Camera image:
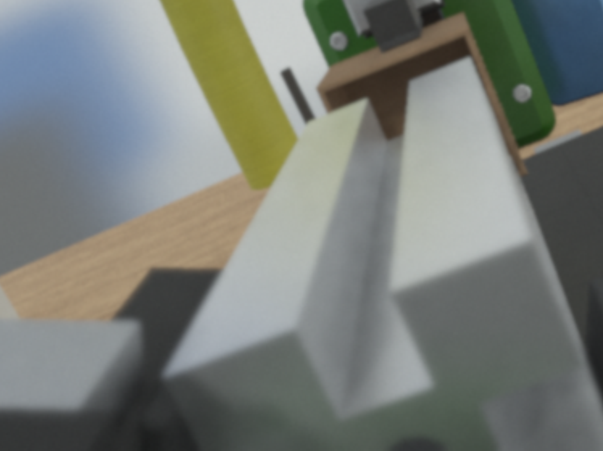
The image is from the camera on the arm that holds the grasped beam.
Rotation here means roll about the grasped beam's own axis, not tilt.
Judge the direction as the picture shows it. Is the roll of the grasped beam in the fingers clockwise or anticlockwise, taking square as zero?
anticlockwise

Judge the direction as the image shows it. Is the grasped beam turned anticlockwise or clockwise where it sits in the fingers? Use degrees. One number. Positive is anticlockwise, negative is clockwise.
24

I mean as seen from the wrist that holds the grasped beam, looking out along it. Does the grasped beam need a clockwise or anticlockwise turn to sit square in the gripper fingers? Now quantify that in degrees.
clockwise, 24 degrees

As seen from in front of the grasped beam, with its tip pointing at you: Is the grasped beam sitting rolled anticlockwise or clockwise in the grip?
clockwise
